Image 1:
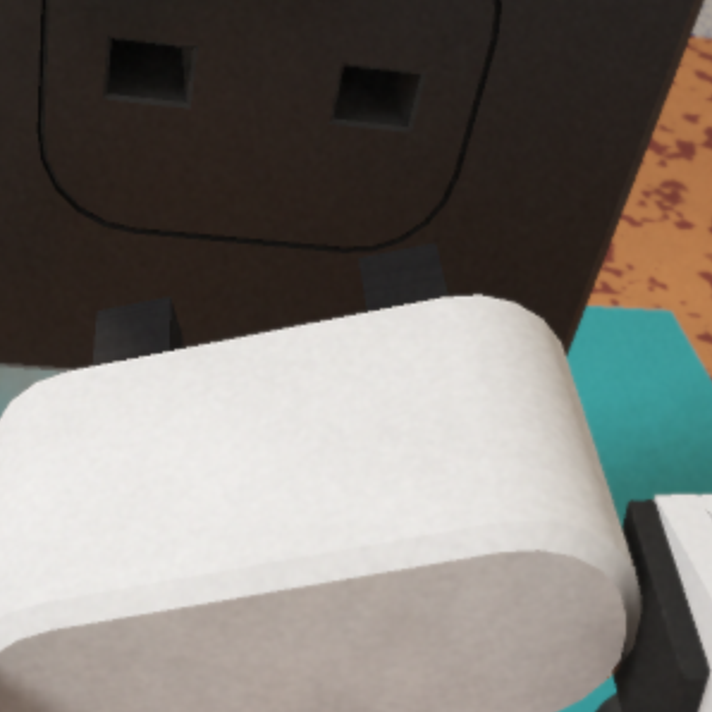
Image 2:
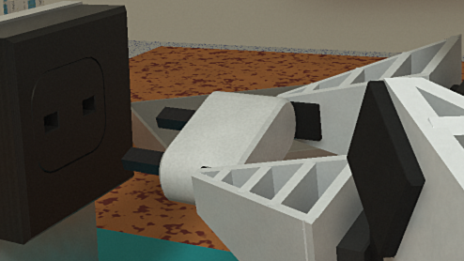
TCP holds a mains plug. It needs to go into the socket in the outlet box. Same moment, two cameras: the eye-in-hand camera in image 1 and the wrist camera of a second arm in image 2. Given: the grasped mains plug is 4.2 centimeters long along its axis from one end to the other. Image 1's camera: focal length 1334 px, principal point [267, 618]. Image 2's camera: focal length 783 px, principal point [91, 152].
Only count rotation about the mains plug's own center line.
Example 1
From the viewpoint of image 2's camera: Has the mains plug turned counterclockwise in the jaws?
Yes
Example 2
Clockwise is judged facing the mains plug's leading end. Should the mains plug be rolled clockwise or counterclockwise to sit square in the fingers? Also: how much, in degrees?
10 degrees counterclockwise
